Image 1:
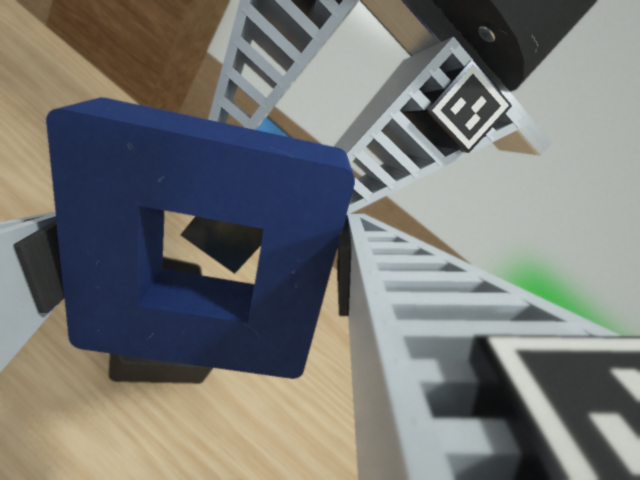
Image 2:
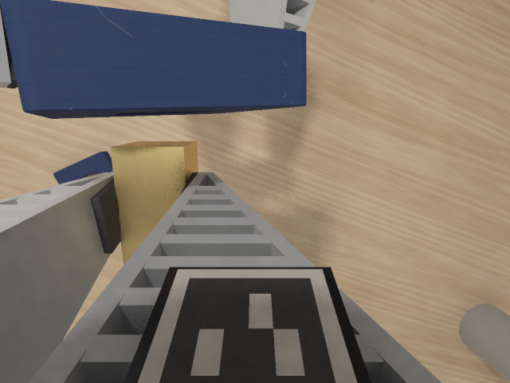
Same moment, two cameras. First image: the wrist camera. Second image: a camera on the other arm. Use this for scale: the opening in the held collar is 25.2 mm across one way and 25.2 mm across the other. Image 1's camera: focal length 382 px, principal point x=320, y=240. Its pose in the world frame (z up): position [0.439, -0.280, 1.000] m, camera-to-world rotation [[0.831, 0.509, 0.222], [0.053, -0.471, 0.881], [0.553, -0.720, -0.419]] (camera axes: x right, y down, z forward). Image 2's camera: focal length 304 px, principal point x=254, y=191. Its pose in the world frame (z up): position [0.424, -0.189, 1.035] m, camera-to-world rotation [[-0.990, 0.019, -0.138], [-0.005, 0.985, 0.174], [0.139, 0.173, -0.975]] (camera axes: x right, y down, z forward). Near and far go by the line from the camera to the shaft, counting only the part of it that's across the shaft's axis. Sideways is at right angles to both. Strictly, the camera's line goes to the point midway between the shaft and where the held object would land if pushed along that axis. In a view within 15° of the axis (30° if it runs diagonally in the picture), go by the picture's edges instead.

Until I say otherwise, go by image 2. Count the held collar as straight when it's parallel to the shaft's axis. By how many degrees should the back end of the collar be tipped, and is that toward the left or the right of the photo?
2°, toward the right.
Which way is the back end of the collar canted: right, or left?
It's canted left.
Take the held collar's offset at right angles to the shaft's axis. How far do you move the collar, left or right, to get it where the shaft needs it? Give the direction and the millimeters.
2.2 mm left
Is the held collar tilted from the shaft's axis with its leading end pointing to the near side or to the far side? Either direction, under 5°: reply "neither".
neither
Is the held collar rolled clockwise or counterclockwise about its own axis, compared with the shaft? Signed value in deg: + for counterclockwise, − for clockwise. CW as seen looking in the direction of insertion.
29
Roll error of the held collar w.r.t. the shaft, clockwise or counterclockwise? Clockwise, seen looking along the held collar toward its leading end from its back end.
Counterclockwise
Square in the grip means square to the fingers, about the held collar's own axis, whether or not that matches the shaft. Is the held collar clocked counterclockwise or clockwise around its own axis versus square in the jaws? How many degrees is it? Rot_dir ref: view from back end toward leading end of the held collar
Clockwise, 12°
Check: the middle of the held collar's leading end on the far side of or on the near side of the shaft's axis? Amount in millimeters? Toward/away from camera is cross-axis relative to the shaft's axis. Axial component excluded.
Near side, 2.4 mm
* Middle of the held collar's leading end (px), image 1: x=214, y=235
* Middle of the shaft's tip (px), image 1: x=227, y=232
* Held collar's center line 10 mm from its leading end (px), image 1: x=204, y=255
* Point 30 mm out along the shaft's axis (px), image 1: x=194, y=292
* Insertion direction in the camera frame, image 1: [0.01, -0.43, 0.90]
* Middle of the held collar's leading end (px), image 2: x=164, y=113
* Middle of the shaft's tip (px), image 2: x=158, y=143
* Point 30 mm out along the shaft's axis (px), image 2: x=149, y=30
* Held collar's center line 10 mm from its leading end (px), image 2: x=160, y=75
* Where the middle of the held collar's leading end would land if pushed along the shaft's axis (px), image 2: x=166, y=144
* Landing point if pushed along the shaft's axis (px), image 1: x=222, y=222
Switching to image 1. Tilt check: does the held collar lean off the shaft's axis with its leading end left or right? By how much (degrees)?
Left, 2°
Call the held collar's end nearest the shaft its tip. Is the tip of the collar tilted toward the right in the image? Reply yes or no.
no
